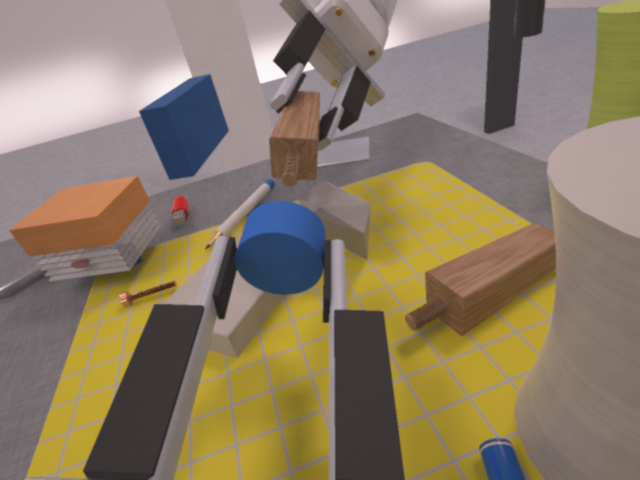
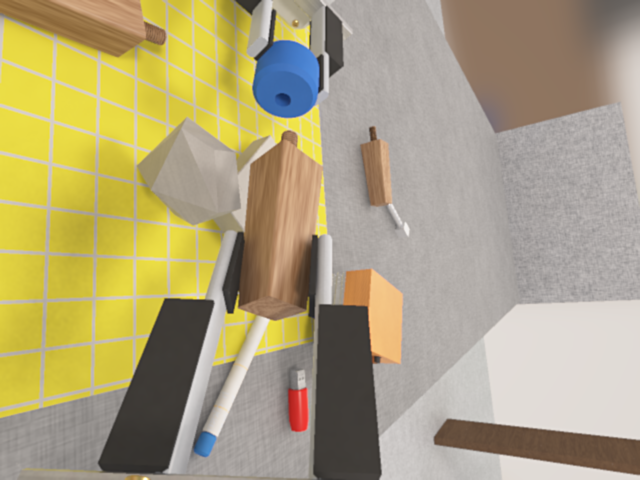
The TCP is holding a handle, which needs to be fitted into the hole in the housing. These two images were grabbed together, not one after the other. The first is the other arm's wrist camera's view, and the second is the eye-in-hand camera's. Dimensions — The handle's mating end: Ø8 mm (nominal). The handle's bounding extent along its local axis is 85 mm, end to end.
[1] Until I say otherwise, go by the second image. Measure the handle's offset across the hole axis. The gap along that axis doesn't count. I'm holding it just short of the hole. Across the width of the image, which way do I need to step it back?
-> To the left.

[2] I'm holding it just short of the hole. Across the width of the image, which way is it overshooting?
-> To the right.

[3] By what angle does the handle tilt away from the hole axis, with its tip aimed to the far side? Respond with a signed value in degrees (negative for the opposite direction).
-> 0

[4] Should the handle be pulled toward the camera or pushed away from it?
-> pushed

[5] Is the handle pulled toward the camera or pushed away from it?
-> pulled
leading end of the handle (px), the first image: (289, 180)
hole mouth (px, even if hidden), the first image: (283, 234)
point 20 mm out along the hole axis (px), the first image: (289, 205)
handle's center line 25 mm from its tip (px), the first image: (295, 153)
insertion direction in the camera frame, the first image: [-0.06, 0.67, -0.74]
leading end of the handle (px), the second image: (289, 135)
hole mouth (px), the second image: (282, 99)
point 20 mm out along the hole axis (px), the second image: (279, 127)
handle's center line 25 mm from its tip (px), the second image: (285, 177)
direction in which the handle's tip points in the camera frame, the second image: [0.03, -0.86, 0.51]
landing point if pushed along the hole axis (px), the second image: (294, 93)
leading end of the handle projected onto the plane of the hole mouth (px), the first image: (280, 220)
